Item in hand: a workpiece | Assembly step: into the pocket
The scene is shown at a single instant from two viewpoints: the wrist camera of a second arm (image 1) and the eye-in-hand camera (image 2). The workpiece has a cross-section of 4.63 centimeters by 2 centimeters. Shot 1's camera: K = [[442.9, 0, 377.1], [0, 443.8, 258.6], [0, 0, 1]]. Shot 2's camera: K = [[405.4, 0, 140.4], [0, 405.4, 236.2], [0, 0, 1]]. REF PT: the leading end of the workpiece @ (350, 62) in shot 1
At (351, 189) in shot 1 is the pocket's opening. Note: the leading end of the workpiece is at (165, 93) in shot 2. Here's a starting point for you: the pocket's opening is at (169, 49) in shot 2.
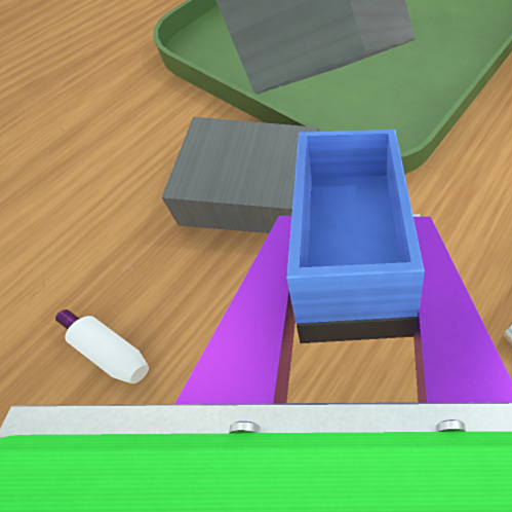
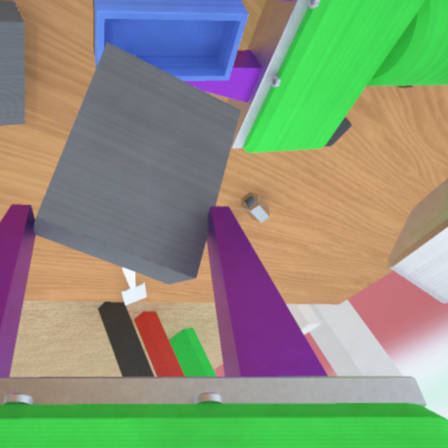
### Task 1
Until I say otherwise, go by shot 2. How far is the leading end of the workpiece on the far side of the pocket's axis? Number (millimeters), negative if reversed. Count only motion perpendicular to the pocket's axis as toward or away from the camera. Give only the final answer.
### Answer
-3.2

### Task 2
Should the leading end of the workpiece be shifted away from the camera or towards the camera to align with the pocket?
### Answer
Away

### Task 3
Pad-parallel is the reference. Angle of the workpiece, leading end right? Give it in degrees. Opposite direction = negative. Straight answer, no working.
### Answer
17

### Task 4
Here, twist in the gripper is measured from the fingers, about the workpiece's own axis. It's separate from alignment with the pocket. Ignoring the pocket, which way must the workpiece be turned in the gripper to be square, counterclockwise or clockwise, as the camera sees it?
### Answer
It must be turned counterclockwise in the gripper.

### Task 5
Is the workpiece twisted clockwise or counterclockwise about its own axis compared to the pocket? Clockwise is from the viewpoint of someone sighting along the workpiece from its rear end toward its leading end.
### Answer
Clockwise

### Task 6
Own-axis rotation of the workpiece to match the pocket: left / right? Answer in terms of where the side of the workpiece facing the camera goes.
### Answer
Left

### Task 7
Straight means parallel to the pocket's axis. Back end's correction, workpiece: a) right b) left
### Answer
a

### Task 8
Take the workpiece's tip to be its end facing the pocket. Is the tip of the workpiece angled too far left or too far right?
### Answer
Too far right

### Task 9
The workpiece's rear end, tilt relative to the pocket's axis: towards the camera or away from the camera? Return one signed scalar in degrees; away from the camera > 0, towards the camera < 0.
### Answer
9

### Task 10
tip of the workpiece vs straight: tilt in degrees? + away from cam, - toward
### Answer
-9°
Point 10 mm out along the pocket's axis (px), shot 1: (349, 152)
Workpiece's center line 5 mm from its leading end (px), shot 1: (341, 35)
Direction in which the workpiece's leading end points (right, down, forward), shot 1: [0.32, 0.87, 0.39]
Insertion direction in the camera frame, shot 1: [-0.01, 0.69, 0.72]
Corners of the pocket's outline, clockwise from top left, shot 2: (104, 18), (240, 20), (224, 75), (103, 76)
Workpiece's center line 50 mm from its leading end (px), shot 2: (118, 232)
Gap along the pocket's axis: 26.7 mm
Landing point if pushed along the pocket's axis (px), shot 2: (152, 47)
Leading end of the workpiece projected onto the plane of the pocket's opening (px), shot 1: (353, 173)

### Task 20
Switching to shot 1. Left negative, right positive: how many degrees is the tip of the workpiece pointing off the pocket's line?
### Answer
18°
